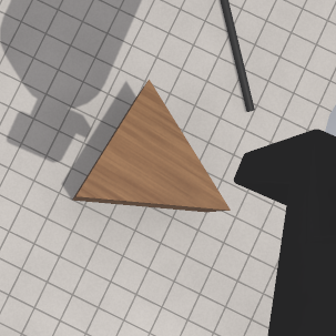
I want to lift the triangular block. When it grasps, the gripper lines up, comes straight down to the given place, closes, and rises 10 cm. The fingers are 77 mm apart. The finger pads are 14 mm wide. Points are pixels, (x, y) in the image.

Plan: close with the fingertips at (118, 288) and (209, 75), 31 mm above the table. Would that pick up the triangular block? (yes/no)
no
